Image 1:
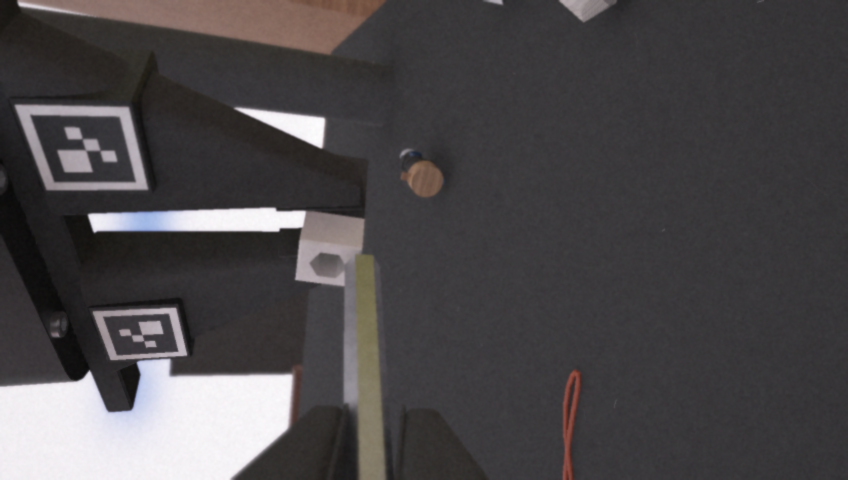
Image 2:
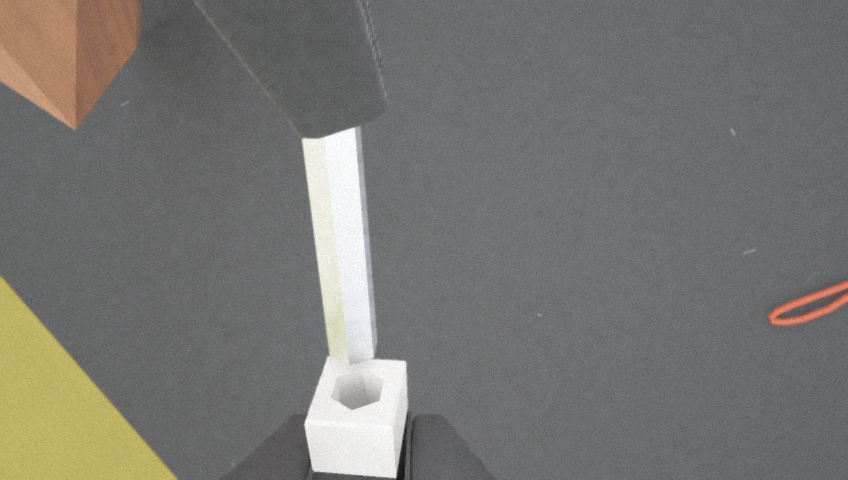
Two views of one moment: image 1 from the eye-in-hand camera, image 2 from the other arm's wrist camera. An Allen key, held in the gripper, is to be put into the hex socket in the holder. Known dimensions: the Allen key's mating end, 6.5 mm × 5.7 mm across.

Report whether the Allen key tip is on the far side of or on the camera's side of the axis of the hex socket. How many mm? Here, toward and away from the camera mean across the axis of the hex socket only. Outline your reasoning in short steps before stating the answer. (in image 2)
Image 2: tip at (354, 351), hex socket at (357, 388)
Image 1: tip at (362, 264), hex socket at (328, 265)
Let g be the gap along the axis, d the offset away from image 2's camera, and s the offset to the right in image 2
s ≈ 0.0 mm
In image 2 it looks 4.8 mm out along the axis: 0.7 g + 0.71 d = 4.8
In image 1 it looks 6.1 mm across the axis (right is positive): 0.97 d + 0.26 s = 6.1
Solving: g = 0.5 mm, d = 6.3 mm
So: 6.3 mm to the far side
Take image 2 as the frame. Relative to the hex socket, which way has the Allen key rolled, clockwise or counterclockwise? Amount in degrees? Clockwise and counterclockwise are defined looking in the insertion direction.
1° counterclockwise
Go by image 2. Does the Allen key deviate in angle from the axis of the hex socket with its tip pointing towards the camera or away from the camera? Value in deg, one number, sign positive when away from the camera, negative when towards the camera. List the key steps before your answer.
If it were straight, the Allen key would be seen about 48° from end-on
It's seen about 52° from end-on
Its tail end leans 52 - 48 = 4° away from the camera, so its tip points towards the camera
So: -4
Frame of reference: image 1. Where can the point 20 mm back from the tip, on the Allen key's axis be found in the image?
(364, 349)
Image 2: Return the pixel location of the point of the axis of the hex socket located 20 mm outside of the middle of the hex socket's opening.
(343, 250)
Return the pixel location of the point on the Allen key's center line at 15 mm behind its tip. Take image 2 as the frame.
(344, 251)
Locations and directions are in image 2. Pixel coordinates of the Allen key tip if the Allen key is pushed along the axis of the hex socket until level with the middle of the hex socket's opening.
(354, 353)
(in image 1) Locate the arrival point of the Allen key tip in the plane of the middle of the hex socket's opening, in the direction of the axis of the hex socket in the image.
(362, 263)
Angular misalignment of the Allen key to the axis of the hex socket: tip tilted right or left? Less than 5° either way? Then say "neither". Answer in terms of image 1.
neither
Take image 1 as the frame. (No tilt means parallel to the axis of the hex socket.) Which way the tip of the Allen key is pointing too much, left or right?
It points too much to the left.
